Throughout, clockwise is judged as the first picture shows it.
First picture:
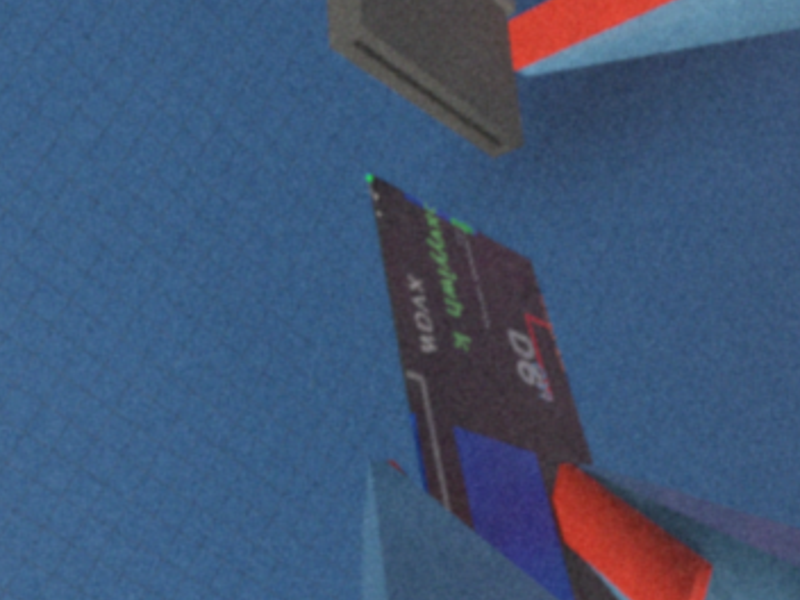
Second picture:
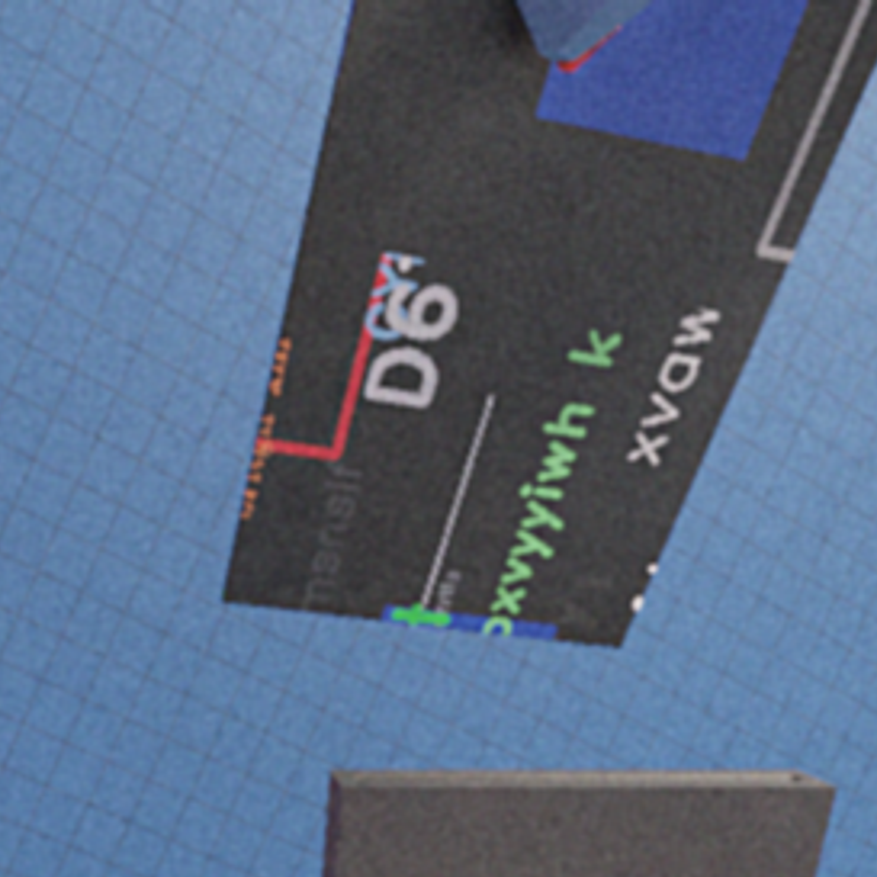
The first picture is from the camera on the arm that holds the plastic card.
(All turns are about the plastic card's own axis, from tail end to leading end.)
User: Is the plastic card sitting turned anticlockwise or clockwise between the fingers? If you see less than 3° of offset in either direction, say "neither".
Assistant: clockwise
